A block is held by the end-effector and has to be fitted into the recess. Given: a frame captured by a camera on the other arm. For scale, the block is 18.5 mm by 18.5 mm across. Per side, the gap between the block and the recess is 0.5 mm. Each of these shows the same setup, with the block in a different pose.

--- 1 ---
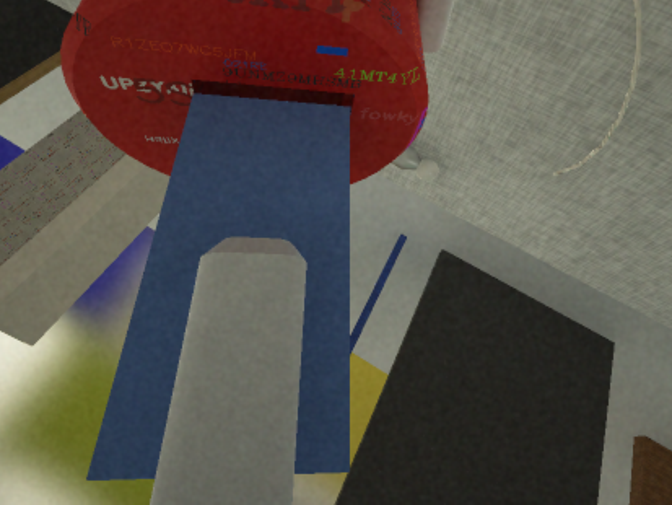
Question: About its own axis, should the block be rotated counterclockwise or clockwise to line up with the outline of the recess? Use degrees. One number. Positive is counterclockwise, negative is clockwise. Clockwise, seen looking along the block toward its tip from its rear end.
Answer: 0.0

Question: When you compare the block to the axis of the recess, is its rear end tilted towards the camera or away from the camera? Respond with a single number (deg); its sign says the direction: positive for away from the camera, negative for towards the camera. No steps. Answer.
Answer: 0.0

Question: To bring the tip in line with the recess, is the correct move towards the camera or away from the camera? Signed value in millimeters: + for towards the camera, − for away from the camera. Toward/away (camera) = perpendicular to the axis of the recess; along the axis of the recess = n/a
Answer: 0.0

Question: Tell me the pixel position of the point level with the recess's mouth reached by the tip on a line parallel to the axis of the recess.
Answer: x=275, y=132

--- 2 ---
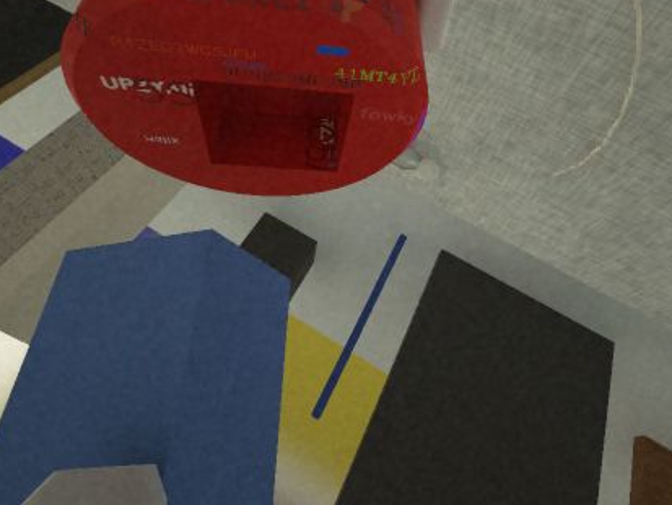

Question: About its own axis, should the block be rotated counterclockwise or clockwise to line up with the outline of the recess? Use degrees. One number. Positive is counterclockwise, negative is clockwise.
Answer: -26.5

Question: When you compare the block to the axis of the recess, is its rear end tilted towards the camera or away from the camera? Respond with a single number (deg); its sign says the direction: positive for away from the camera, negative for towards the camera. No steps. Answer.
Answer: 0.0

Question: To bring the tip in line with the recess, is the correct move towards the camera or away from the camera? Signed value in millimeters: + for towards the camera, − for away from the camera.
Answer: 6.3

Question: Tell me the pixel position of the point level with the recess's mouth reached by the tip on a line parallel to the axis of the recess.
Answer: x=215, y=147

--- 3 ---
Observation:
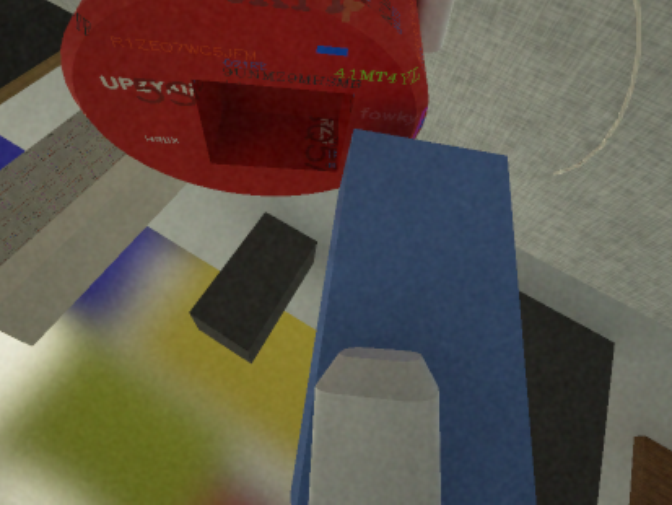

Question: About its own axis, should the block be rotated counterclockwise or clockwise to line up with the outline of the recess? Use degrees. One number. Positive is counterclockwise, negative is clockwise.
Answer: -0.6

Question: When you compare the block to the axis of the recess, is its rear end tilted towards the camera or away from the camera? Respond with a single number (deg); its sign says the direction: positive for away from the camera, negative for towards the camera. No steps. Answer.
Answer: 2.2

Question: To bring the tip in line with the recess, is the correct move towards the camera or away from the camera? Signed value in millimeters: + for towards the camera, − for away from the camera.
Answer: 1.2

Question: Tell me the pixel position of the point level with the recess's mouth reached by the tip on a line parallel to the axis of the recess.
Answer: x=409, y=138

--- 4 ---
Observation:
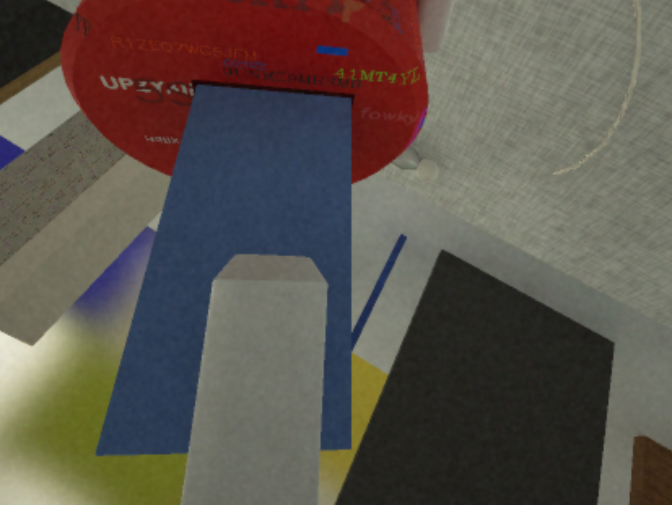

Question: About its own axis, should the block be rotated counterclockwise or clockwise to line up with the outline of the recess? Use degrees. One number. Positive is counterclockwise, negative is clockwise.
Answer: 0.0

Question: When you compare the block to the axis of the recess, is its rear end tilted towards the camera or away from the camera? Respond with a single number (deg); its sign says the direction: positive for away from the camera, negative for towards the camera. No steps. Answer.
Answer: 0.0

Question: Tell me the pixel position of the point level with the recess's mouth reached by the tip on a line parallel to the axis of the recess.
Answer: x=276, y=132

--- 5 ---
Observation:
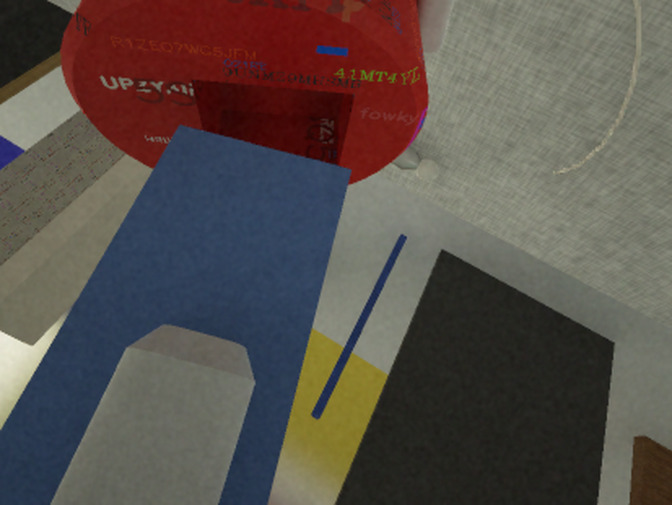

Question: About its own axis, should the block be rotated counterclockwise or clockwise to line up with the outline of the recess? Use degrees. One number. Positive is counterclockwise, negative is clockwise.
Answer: 0.2

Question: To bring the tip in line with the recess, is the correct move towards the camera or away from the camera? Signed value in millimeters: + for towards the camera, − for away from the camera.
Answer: -2.4

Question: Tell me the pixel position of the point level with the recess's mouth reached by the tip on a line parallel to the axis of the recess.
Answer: x=275, y=122

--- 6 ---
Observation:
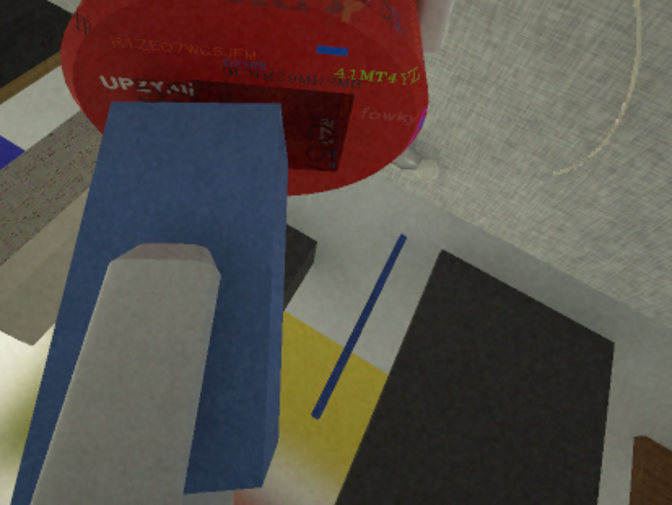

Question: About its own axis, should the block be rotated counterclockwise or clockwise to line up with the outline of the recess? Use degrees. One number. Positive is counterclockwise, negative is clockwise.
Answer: -3.5

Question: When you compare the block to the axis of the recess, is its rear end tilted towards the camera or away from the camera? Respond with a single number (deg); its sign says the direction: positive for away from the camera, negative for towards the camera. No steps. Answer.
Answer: 8.1

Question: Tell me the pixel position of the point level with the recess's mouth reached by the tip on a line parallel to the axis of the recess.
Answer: x=216, y=124

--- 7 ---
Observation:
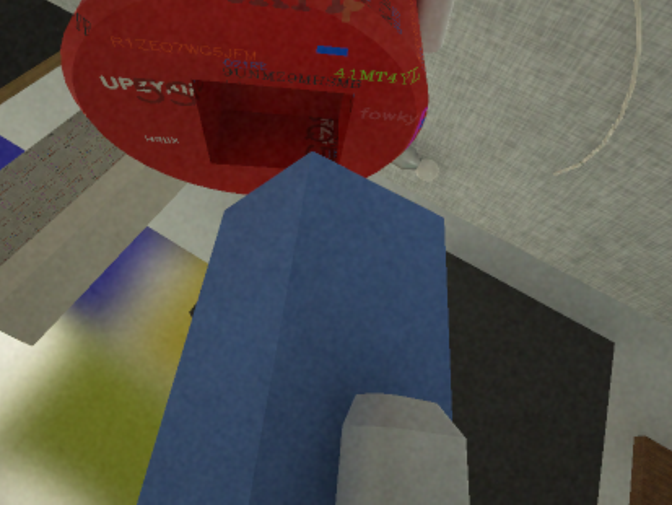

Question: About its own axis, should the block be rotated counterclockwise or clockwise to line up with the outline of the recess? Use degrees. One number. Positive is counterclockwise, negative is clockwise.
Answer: 31.2

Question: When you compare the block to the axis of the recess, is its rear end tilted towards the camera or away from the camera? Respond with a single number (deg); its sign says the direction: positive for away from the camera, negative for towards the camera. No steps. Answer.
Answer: -0.8

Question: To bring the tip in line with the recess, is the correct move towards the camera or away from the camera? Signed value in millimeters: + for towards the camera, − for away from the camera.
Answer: -3.3

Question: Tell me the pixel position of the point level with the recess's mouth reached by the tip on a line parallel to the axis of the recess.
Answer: x=333, y=122

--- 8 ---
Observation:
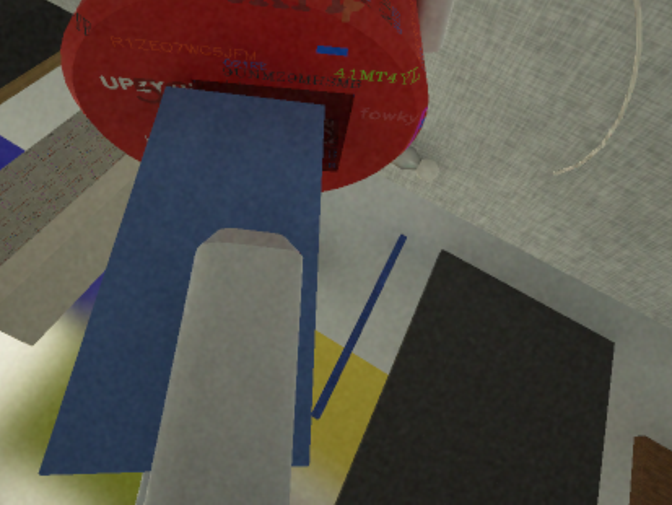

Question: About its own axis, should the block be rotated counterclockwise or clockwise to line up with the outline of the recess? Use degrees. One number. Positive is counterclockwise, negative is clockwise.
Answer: 3.2

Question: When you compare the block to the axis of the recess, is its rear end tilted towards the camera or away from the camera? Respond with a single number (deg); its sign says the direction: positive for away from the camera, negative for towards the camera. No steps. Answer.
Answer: -0.2

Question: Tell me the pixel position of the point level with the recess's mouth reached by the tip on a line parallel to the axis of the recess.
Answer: x=248, y=131
